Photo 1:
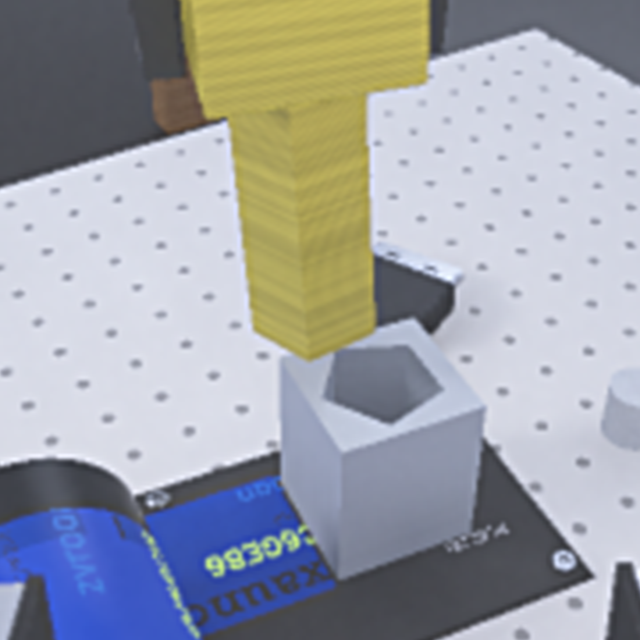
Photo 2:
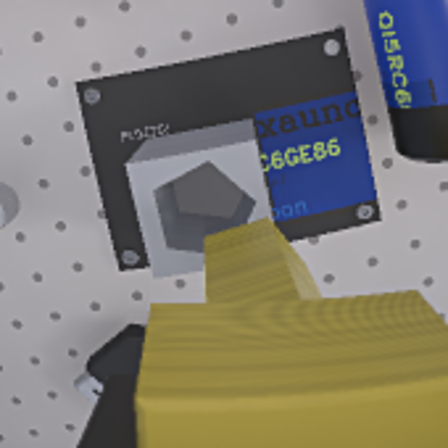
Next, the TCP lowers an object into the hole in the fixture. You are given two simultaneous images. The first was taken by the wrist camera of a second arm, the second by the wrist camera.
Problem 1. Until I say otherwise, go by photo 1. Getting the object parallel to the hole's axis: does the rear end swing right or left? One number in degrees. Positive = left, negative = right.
-3.7
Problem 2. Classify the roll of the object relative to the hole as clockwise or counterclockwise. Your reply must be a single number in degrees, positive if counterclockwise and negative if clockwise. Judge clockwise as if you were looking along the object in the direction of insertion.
-11.8
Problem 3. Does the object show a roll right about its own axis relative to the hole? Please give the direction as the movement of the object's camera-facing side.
no
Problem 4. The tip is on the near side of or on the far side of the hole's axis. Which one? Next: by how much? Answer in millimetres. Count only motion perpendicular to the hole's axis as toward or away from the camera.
8.4 mm to the far side
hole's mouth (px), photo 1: (380, 380)
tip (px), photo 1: (315, 319)
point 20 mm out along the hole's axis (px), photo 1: (384, 312)
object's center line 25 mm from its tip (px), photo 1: (308, 230)
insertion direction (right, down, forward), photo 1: [-0.01, 0.80, 0.60]
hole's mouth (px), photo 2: (203, 212)
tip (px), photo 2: (250, 266)
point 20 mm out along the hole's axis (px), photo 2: (198, 235)
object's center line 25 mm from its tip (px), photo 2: (259, 305)
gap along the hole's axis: 10.5 mm
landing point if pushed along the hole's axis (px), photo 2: (249, 253)
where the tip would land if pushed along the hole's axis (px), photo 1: (315, 354)
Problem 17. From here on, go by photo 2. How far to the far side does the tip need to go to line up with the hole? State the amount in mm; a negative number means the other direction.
-11.3
